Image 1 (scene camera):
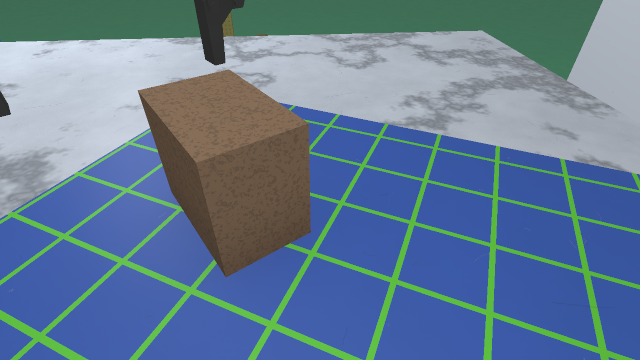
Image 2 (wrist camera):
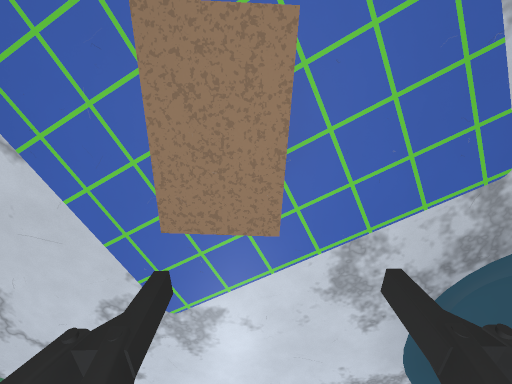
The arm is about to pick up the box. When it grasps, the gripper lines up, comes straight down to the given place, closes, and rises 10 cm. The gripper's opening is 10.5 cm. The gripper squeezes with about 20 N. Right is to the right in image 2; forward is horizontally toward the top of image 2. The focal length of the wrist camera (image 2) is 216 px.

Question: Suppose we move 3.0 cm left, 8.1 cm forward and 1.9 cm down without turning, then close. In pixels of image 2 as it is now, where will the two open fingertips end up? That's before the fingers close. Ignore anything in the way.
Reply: (93, 108) and (330, 106)

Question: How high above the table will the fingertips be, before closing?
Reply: 4.3 cm

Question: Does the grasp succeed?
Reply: Yes.

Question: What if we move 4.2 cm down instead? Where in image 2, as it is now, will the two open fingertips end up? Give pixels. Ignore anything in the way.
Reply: (193, 235) and (348, 234)

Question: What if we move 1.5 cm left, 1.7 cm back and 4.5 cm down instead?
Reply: (175, 253) and (321, 251)

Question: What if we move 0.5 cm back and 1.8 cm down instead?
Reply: (183, 266) and (364, 264)

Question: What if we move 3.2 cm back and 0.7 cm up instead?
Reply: (175, 340) and (377, 338)

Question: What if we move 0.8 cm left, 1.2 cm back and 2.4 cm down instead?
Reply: (175, 269) and (345, 267)

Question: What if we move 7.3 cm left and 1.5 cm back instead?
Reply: (34, 306) and (236, 304)

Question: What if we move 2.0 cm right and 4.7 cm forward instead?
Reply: (203, 195) and (454, 192)

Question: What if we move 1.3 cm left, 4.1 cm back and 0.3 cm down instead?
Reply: (160, 334) and (342, 332)
